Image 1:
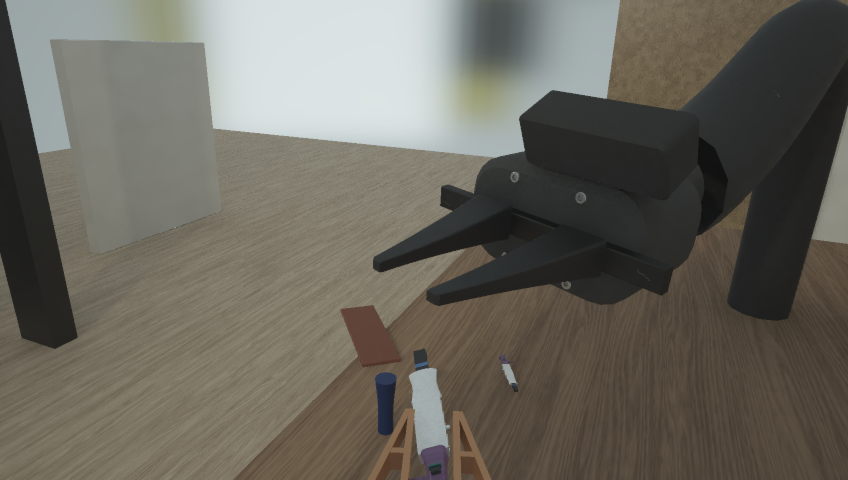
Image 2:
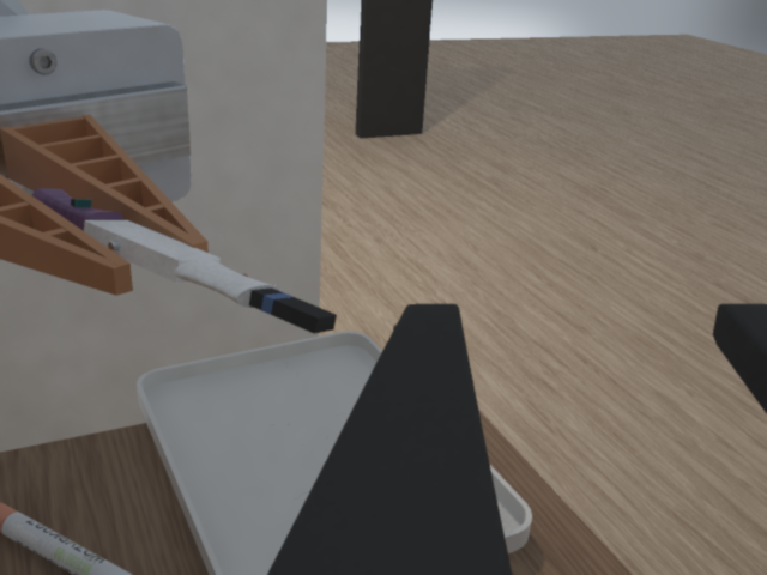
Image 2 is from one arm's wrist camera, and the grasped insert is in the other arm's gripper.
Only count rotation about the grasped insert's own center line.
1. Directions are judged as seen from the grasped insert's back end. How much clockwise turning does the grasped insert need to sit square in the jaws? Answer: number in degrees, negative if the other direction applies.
15
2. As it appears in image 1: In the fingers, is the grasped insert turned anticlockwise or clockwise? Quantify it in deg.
15° anticlockwise
